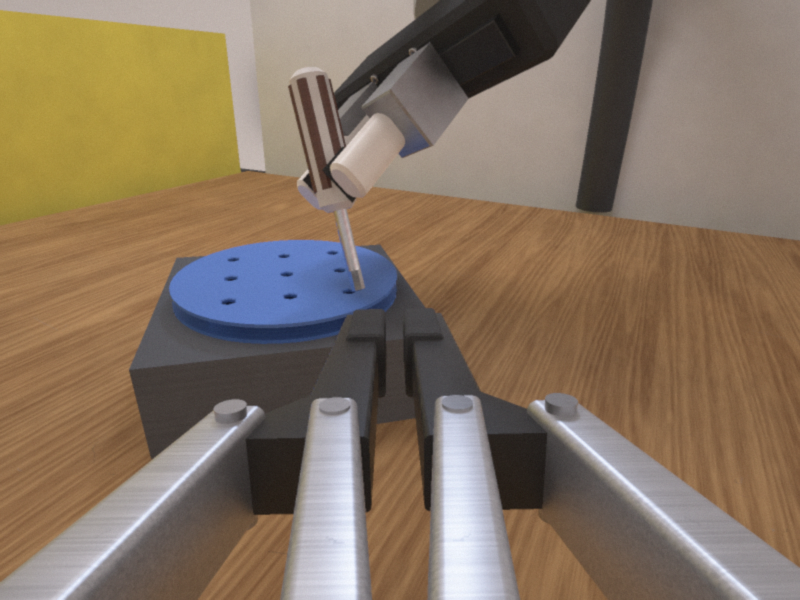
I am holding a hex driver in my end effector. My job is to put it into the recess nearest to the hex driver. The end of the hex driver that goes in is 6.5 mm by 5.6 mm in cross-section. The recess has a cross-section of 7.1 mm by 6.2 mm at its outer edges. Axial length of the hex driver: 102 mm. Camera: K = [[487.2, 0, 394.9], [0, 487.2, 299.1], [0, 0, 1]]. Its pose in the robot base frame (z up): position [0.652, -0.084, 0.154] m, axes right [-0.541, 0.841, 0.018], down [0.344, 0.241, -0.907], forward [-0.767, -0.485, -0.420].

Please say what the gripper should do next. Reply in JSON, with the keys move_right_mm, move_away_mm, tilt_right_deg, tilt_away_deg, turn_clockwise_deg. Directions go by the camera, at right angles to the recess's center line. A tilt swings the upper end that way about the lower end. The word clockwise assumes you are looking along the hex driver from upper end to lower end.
{"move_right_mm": -4.8, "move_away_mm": 6.6, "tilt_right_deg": 12, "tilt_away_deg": -17, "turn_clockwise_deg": 24}
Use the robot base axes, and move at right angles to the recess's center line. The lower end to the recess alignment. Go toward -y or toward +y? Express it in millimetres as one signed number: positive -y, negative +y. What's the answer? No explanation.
8
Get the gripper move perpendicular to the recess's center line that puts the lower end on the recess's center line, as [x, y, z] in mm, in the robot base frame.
[-2.3, -7.8, 0.0]
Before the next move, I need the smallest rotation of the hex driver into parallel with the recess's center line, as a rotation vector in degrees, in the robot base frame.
[-20, 6, 0]
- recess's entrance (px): (348, 290)
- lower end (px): (358, 290)
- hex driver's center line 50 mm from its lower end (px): (334, 187)
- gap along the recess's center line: 3 mm
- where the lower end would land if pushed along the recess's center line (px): (358, 296)
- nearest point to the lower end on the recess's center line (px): (348, 285)
